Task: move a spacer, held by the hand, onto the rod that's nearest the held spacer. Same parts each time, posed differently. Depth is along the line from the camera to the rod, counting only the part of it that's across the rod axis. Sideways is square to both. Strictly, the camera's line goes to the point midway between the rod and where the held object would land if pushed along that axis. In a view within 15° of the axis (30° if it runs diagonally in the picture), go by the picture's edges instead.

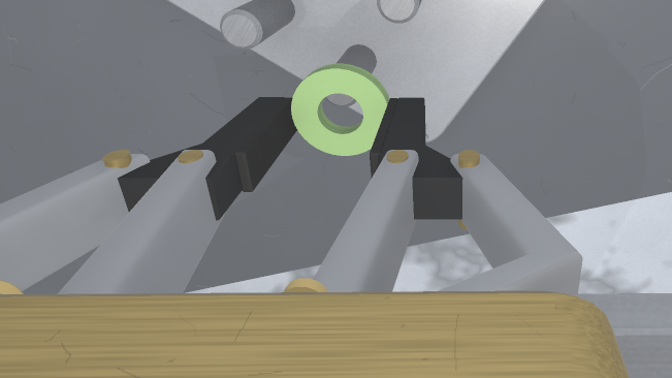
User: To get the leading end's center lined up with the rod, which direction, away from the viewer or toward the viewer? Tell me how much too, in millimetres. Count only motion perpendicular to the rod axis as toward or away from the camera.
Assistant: 3 mm toward
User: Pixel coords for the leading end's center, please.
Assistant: [344, 107]
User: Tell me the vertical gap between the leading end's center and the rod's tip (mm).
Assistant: 2

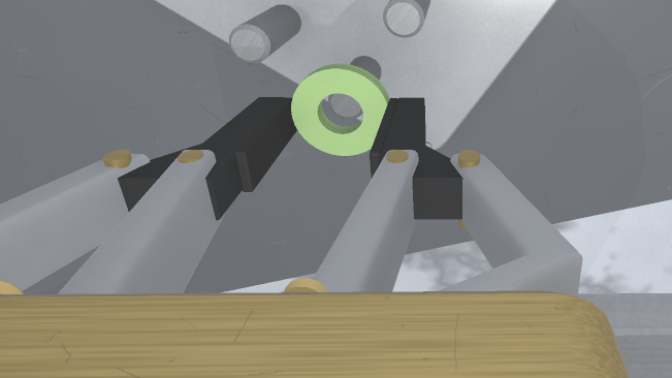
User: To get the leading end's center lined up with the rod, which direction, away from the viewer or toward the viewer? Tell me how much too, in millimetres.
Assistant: 0 mm
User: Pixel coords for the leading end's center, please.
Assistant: [344, 107]
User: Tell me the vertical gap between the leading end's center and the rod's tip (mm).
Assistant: 3

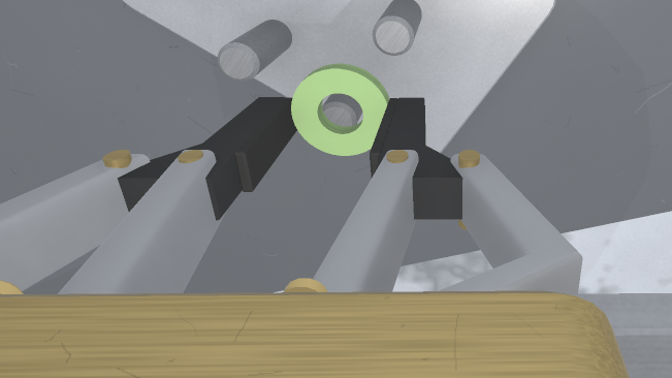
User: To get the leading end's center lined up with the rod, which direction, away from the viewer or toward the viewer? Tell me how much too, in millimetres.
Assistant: 5 mm away
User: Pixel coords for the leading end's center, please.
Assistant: [344, 107]
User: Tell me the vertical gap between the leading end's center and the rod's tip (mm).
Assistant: 0
